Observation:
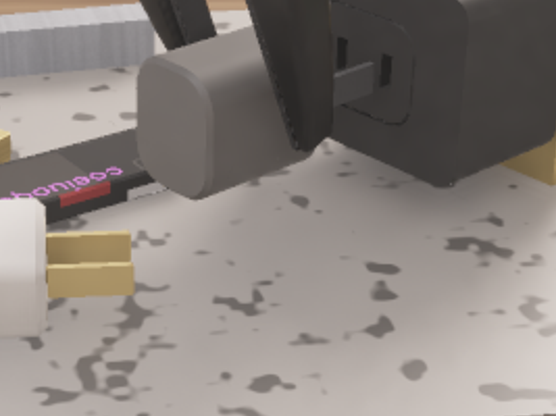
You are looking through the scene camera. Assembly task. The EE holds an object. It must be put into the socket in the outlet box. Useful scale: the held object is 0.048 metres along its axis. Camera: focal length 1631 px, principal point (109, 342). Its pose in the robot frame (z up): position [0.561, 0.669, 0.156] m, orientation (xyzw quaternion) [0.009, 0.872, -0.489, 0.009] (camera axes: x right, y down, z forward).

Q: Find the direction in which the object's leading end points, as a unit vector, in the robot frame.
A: [-0.79, -0.61, 0.00]
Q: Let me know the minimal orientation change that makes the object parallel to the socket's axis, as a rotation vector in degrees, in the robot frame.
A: [0, 0, 0]
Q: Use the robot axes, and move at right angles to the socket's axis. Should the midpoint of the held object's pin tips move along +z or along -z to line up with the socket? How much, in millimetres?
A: -z, 0.3 mm
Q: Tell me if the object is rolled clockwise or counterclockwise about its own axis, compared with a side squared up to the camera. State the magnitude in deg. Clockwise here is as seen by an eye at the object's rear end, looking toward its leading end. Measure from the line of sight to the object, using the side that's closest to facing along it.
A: clockwise, 30°
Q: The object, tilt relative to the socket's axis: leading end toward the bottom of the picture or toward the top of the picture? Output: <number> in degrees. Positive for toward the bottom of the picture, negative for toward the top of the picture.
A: 0
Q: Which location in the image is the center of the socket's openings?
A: (363, 63)
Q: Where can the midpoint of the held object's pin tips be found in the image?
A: (349, 67)
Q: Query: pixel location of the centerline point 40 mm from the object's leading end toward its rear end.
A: (201, 119)
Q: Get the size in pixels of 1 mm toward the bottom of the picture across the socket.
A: 4.9
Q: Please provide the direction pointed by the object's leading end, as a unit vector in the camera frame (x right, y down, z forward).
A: [0.79, -0.34, 0.51]
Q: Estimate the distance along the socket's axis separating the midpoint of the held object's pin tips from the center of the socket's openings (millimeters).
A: 4.4 mm
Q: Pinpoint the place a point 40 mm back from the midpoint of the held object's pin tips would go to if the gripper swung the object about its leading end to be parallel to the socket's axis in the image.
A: (201, 119)
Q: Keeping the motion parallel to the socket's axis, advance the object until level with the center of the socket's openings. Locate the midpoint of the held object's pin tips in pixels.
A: (365, 62)
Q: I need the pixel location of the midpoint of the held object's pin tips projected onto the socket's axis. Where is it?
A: (348, 68)
